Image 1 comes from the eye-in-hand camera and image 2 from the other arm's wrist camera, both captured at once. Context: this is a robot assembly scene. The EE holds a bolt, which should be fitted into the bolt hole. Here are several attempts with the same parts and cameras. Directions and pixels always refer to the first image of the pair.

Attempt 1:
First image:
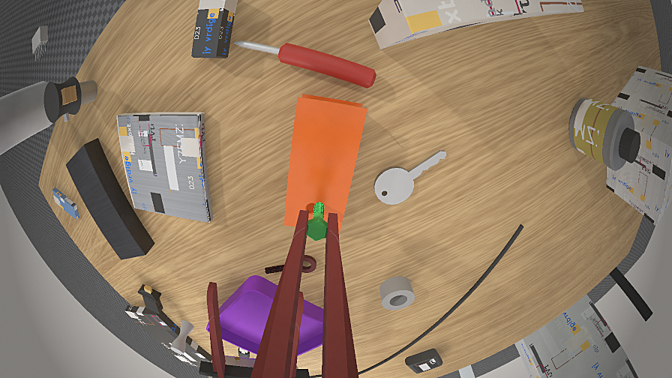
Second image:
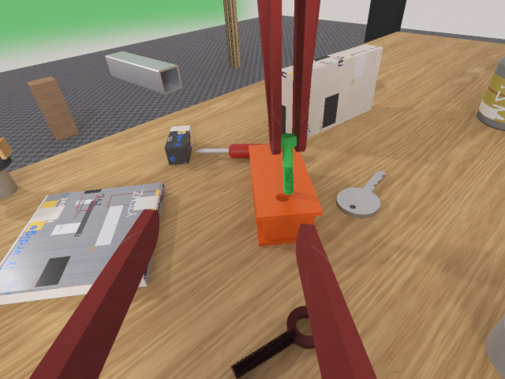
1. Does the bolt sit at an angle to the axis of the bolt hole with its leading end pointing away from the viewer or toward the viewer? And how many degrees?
Away, 12 deg

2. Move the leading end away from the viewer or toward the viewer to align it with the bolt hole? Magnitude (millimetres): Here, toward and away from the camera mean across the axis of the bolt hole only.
Away, 2.7 mm

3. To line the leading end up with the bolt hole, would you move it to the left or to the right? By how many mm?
Left, 4.0 mm

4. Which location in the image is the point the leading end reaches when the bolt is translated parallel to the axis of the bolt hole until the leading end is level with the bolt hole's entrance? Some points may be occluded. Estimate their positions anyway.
(319, 205)

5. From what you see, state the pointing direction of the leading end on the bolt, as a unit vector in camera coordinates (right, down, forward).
[-0.03, -0.27, 0.96]

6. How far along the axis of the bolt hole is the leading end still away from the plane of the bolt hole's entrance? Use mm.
0.7 mm

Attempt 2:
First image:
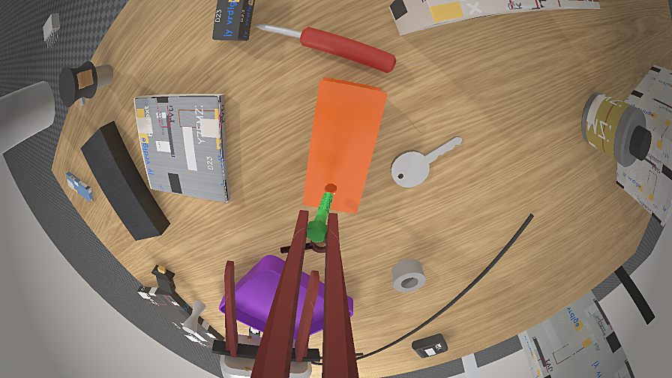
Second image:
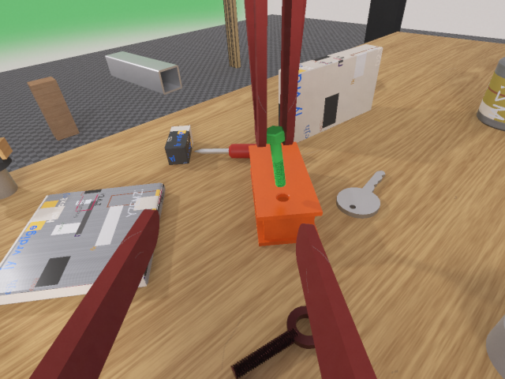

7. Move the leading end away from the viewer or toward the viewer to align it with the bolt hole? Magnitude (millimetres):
Away, 0.6 mm

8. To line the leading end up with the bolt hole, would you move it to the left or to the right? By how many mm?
Right, 1.3 mm

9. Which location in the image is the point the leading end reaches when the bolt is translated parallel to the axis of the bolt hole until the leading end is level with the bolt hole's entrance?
(329, 188)

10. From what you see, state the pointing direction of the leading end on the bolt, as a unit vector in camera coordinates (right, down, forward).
[0.14, -0.50, 0.85]

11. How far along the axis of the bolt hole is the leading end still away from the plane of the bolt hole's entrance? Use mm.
9.1 mm
